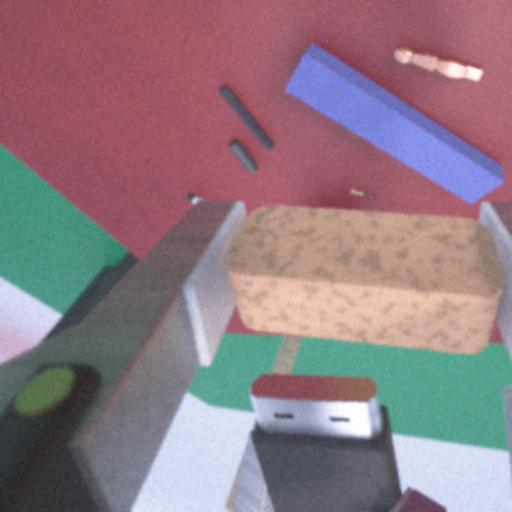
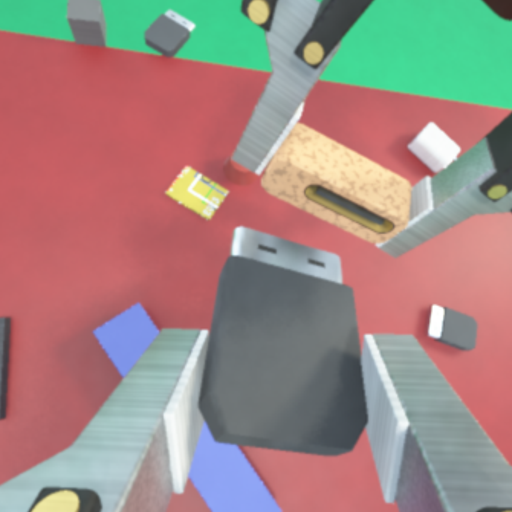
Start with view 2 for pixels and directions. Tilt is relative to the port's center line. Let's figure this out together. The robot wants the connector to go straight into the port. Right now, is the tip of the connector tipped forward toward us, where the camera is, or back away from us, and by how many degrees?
Back away from us, 9 degrees.

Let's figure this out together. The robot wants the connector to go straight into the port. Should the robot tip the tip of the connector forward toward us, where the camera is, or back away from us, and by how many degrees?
Forward toward us, 9 degrees.

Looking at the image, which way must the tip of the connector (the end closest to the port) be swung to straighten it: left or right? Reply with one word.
right

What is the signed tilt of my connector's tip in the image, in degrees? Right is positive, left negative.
-13°

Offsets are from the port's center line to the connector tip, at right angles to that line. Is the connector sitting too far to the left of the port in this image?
Yes

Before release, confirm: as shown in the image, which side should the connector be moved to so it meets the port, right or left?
Right

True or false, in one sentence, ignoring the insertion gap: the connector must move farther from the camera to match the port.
True, it must move farther from the camera.

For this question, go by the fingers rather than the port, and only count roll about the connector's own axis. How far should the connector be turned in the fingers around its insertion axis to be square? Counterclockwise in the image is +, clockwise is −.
23°

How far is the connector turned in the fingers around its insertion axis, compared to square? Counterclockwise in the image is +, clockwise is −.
-23°
